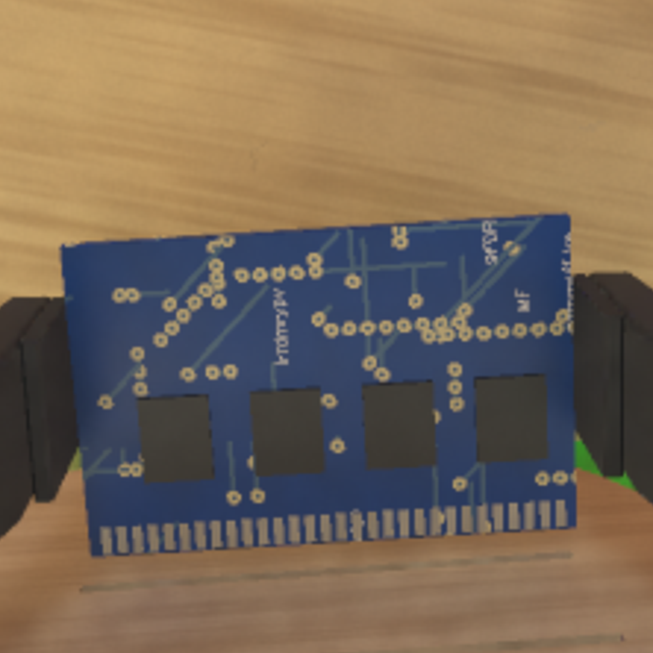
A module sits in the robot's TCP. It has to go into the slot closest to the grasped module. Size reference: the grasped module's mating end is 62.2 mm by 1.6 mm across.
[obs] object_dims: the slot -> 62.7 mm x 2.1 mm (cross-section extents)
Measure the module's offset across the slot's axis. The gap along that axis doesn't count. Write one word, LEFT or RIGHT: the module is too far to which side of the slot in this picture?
RIGHT
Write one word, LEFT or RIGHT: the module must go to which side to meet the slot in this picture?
LEFT
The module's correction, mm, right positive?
-0.6 mm
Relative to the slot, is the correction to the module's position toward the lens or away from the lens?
Toward the lens
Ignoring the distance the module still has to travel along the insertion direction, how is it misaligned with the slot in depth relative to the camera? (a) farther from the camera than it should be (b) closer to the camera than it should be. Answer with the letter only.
a
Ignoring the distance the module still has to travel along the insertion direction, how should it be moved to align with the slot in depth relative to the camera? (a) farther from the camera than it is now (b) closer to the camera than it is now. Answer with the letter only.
b
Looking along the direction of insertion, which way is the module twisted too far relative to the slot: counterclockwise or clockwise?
clockwise
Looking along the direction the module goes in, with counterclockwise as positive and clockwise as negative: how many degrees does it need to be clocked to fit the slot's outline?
3.6°
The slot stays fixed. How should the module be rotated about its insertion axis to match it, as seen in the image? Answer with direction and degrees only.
counterclockwise 3.6 degrees
